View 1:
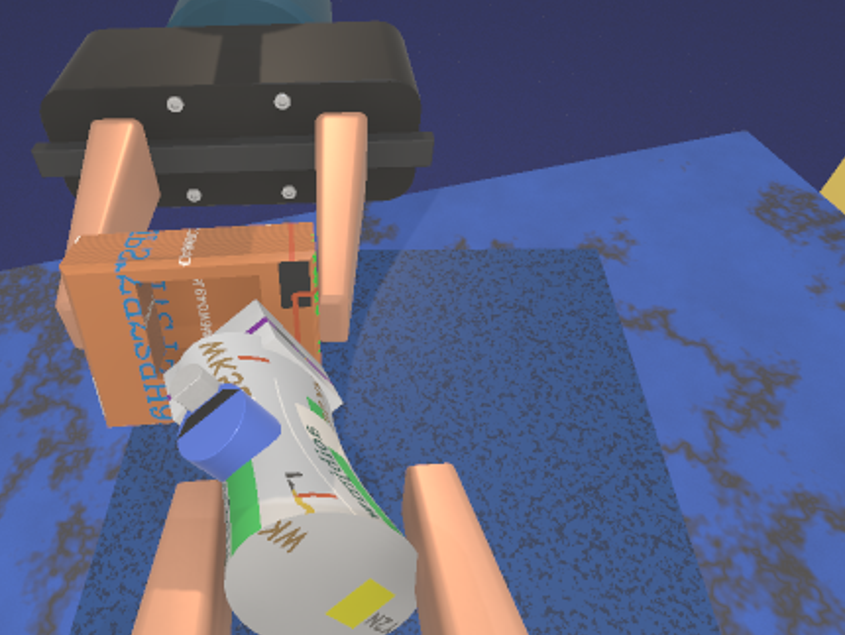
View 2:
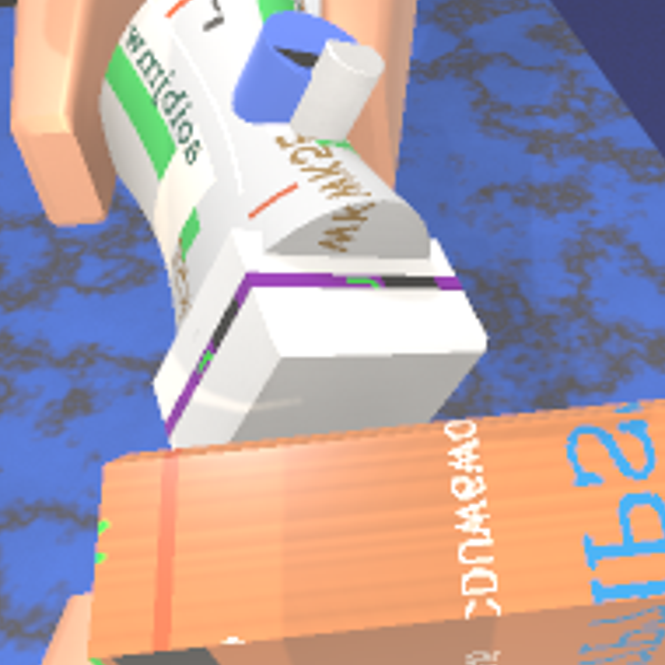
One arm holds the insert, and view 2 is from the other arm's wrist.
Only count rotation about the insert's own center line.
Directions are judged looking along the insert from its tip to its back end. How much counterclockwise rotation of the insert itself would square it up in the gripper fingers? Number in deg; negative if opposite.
+32
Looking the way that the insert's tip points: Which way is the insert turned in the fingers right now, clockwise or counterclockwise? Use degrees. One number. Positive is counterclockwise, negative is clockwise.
+32
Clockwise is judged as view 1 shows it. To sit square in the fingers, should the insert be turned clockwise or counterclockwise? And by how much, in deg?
Clockwise, 32°
